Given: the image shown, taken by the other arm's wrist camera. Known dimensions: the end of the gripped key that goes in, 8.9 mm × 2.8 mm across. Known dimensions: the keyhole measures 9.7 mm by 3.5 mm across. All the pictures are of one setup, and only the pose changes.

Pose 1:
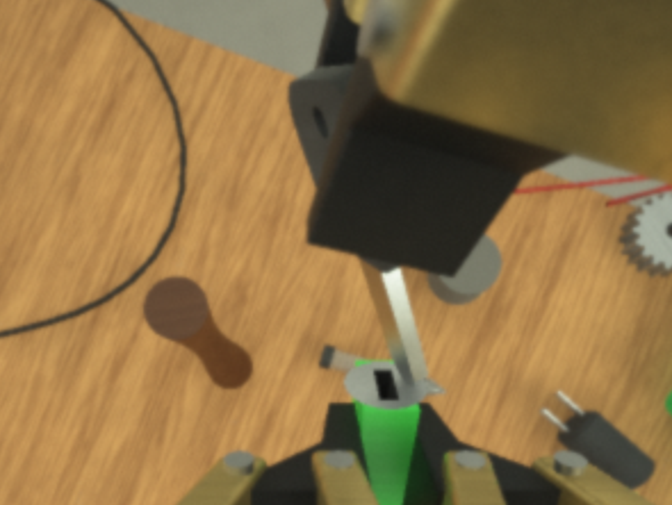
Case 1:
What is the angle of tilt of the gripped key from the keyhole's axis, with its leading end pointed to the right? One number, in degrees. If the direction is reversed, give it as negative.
+20
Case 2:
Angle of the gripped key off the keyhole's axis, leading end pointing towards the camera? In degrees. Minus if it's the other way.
-6
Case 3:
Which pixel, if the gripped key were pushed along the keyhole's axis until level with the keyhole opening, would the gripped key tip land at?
(412, 383)
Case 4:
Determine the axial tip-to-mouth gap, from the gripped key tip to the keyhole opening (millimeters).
0.8

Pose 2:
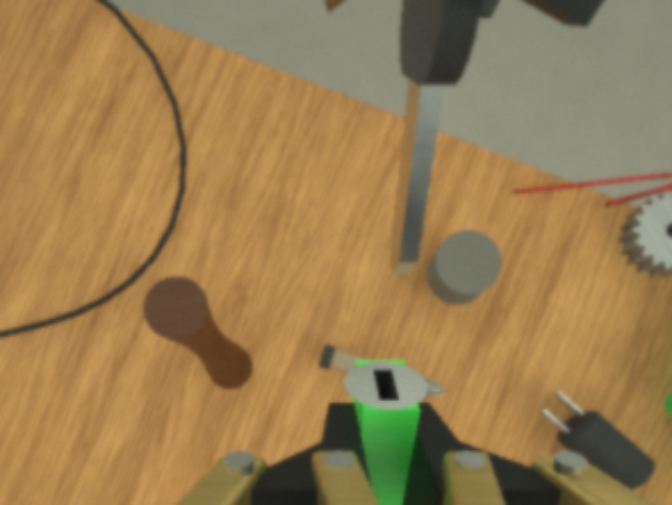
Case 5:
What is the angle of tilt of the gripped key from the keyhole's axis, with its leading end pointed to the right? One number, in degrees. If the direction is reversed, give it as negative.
0
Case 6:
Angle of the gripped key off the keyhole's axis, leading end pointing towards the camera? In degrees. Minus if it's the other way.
0
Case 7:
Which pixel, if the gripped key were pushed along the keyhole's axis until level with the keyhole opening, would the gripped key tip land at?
(385, 384)
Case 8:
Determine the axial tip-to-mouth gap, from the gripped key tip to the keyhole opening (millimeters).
21.6

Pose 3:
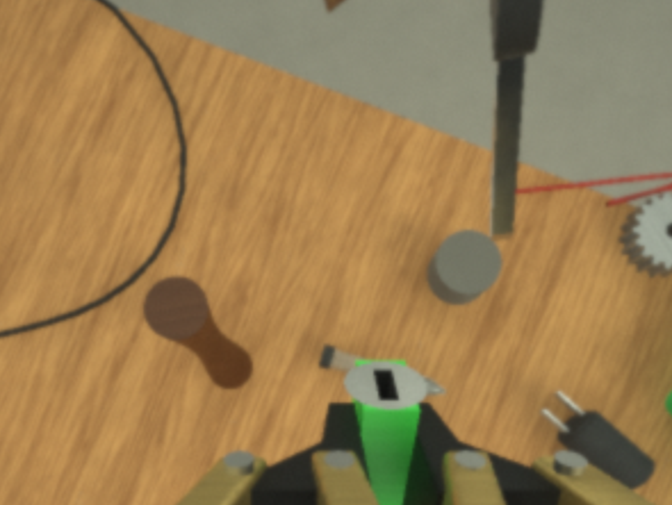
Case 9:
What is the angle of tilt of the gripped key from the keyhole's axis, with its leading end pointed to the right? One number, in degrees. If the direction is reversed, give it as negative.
+11
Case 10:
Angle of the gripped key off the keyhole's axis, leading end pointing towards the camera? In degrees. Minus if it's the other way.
-14
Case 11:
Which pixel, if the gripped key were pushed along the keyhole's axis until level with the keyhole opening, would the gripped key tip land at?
(462, 388)
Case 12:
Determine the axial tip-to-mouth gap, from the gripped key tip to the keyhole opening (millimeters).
27.5

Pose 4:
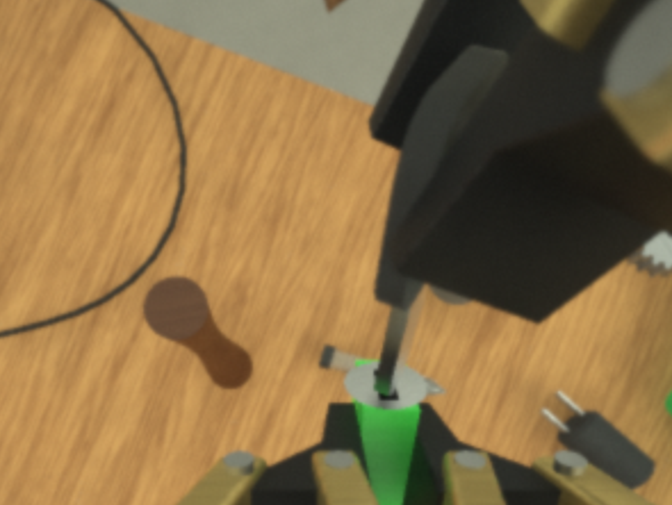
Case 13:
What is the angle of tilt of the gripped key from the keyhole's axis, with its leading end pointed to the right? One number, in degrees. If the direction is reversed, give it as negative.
-4
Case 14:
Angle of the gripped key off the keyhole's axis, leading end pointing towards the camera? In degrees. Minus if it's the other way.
-15
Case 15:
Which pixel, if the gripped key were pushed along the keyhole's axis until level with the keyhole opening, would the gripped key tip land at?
(387, 389)
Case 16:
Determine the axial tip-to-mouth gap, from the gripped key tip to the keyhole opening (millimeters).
0.6

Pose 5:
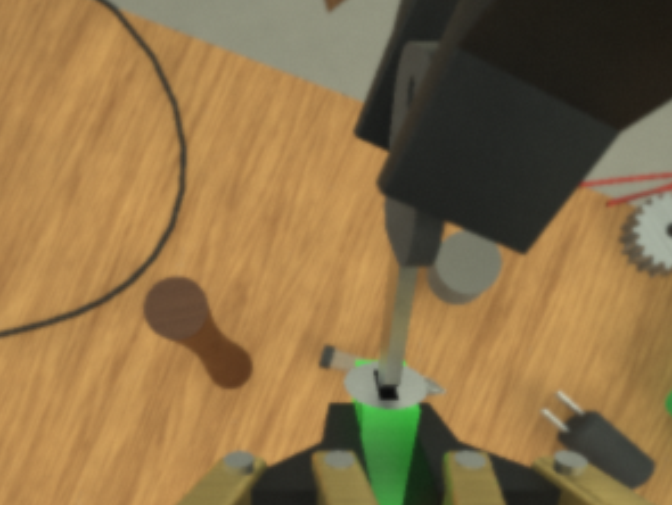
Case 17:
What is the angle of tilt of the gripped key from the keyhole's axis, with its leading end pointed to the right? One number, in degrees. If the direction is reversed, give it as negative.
0
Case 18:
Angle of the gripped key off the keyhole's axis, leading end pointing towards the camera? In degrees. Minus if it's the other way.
0
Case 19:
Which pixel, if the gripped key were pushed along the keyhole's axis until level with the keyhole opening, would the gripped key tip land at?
(386, 384)
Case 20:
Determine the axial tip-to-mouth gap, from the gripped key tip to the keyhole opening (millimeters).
0.2

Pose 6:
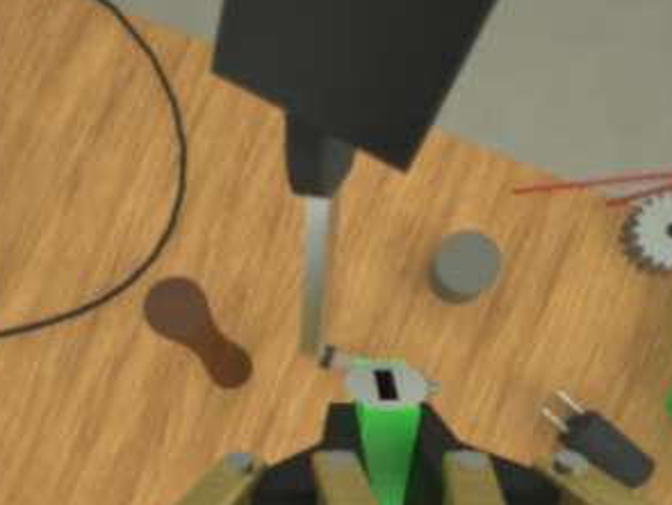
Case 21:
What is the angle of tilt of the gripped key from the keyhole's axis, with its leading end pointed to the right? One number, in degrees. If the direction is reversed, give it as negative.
-2
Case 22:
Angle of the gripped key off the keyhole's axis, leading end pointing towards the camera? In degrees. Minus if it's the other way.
0
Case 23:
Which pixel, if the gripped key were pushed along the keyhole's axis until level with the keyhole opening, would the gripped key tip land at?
(312, 415)
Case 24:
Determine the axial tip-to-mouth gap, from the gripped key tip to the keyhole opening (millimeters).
11.8

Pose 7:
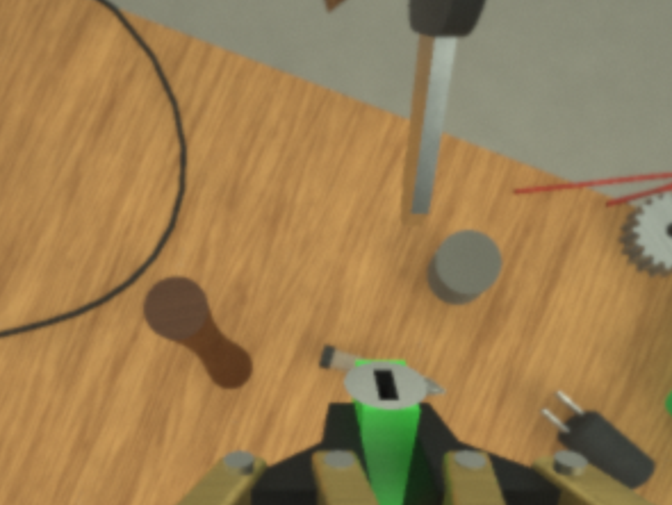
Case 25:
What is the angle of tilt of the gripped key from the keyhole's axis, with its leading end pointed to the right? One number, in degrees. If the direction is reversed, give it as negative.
0
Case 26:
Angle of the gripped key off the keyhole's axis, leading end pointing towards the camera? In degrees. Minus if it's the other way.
-1
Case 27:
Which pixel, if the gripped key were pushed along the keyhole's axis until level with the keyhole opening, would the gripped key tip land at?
(392, 358)
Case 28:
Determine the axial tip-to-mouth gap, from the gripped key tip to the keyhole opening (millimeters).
25.8

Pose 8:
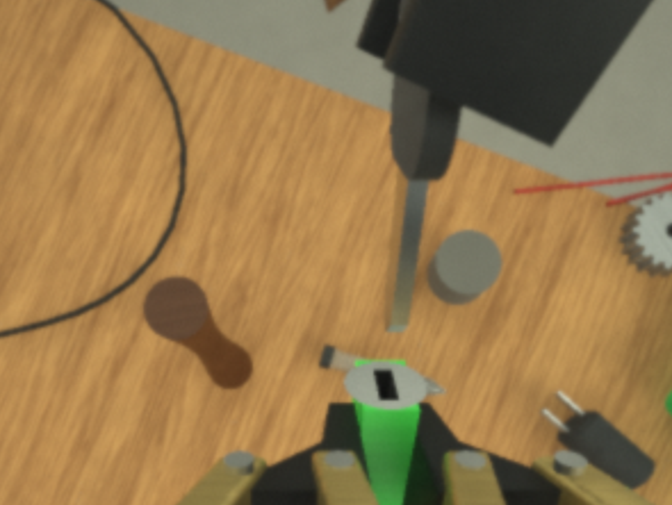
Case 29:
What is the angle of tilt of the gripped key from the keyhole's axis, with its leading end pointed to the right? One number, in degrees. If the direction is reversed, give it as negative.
0
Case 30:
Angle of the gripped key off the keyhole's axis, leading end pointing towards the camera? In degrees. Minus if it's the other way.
0
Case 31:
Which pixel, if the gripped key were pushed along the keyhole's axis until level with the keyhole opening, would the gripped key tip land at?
(385, 384)
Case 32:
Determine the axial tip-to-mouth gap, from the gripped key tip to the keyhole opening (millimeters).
11.4
